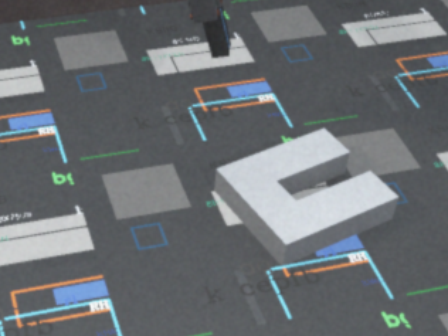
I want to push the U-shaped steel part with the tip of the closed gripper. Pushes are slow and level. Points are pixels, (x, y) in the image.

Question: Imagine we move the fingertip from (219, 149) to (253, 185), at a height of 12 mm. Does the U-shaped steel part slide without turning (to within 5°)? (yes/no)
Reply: no
